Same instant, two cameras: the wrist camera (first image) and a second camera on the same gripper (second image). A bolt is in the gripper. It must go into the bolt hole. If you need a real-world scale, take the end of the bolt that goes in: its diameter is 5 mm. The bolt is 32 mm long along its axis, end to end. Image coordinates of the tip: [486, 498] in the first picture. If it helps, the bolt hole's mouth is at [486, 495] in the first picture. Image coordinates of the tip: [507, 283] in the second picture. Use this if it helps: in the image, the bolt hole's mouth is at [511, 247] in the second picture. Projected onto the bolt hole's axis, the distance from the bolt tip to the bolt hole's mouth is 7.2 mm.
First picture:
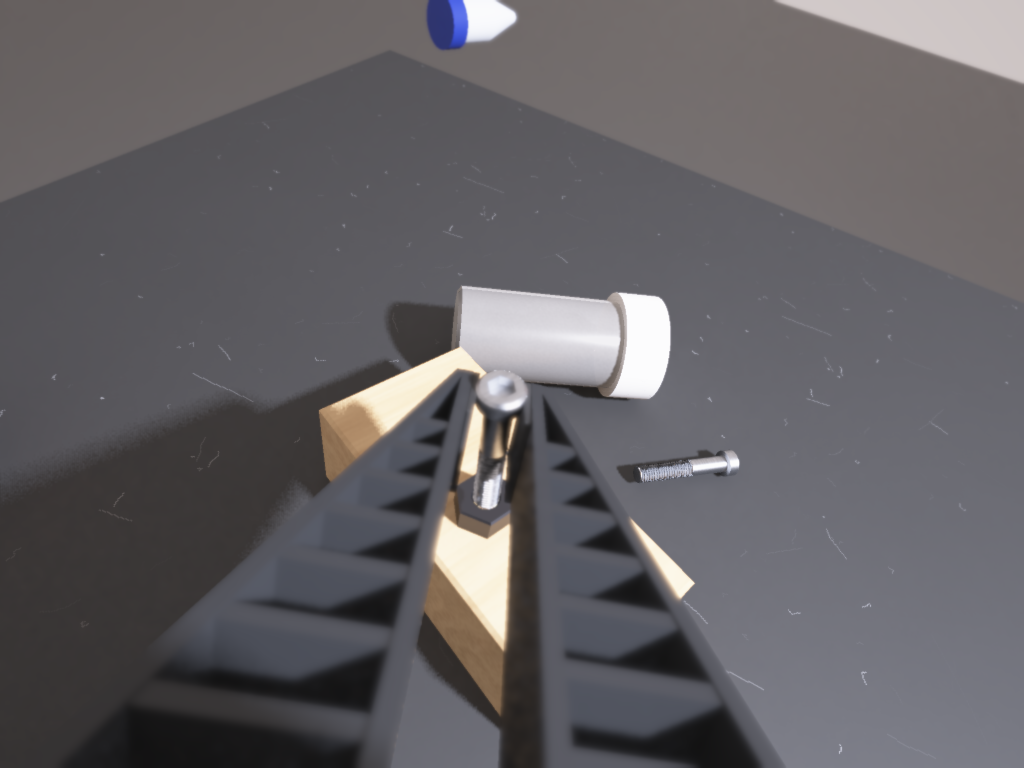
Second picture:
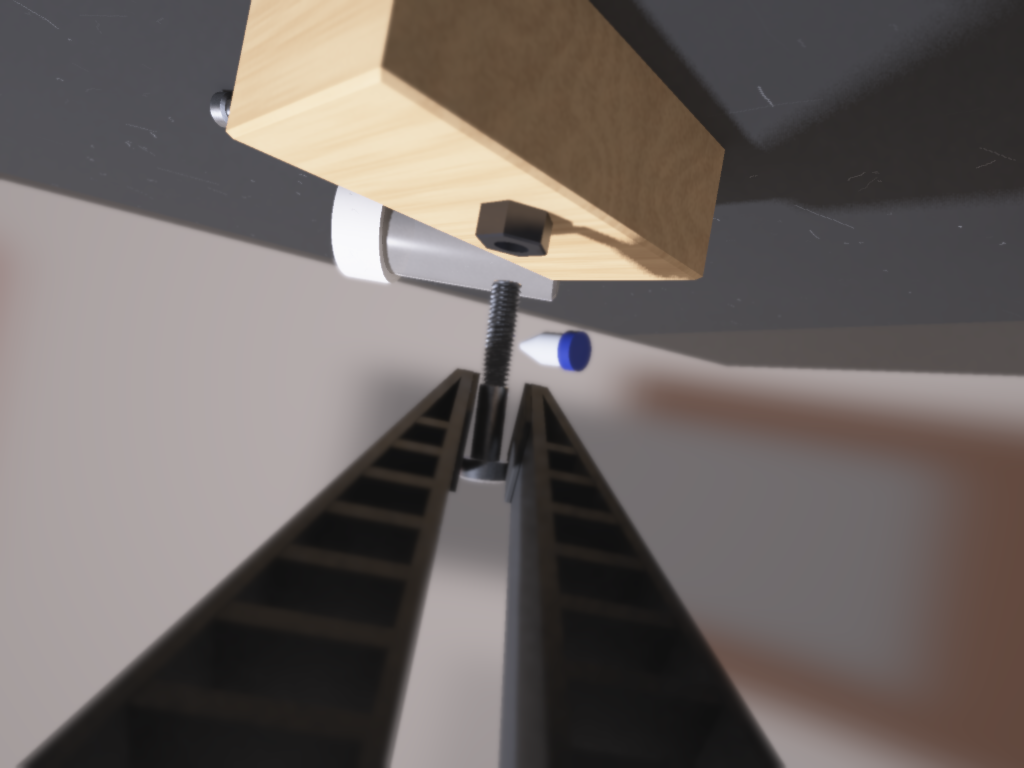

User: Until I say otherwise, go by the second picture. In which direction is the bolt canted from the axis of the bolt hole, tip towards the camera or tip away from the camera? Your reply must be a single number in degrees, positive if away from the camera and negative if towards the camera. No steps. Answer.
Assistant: 1

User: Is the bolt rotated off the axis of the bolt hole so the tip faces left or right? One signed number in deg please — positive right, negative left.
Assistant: -3

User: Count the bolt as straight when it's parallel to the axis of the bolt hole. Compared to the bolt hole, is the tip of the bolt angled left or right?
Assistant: Left.

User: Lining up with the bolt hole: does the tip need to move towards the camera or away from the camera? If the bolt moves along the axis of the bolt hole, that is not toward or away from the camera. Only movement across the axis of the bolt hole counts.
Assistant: Away

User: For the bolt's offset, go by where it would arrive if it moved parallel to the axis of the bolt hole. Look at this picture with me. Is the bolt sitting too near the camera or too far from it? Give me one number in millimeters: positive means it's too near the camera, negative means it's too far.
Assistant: +5.0 mm

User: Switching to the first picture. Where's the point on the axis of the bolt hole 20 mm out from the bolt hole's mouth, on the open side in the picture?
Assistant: [500, 436]

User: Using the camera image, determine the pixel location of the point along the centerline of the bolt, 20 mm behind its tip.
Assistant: [495, 434]

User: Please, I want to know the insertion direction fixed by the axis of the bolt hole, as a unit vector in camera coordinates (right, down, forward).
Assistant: [-0.18, 0.66, 0.73]

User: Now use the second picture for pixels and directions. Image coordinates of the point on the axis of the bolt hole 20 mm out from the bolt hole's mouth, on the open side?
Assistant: [490, 362]

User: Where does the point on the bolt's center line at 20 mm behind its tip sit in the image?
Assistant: [491, 406]

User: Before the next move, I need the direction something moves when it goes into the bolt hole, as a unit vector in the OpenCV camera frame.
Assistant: [0.18, -0.98, 0.03]

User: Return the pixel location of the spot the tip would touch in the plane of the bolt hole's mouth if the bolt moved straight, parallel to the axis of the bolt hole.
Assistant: [515, 240]

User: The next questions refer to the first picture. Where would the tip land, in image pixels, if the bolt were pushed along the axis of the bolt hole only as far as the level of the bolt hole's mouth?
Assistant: [481, 517]

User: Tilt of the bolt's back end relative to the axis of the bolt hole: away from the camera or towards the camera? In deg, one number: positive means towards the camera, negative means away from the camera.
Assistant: 1

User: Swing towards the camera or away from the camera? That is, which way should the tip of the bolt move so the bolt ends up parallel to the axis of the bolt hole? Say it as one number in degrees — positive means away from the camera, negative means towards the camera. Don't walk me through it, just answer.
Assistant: -1

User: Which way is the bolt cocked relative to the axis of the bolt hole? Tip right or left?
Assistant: Right
